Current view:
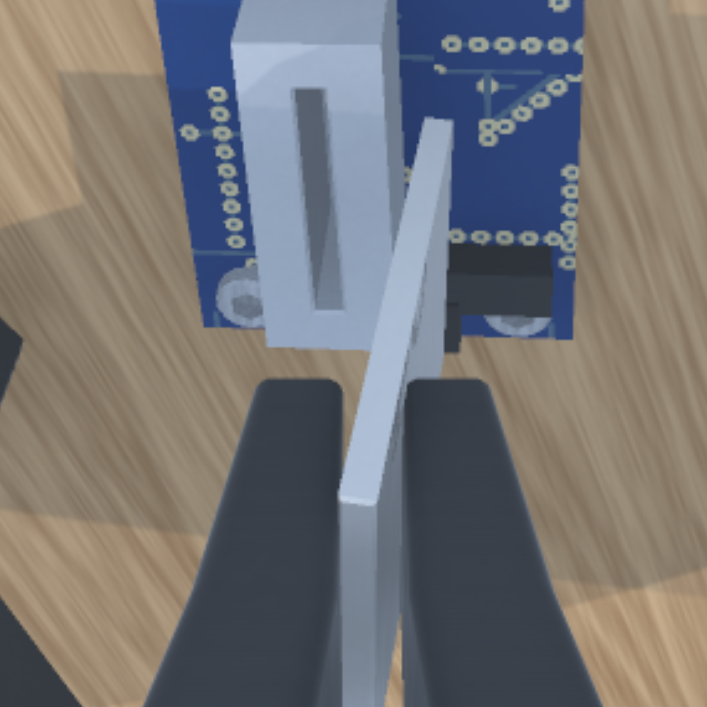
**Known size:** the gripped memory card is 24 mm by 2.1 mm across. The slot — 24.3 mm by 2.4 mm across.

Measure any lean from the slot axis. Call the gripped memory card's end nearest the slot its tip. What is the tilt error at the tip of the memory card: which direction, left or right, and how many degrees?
Right, 6°
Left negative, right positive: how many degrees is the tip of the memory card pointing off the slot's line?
6°
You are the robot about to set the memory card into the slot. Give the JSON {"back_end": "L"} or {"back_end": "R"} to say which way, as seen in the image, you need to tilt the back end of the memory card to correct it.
{"back_end": "R"}
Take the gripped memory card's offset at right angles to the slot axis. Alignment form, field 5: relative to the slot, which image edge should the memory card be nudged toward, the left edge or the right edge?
Left edge
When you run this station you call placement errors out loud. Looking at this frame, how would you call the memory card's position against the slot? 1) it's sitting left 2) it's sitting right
2
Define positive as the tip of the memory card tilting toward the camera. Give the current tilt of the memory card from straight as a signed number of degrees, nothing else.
-2
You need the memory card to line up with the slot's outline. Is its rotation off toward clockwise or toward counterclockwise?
It's off toward clockwise.
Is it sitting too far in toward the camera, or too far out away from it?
Too far in toward the camera
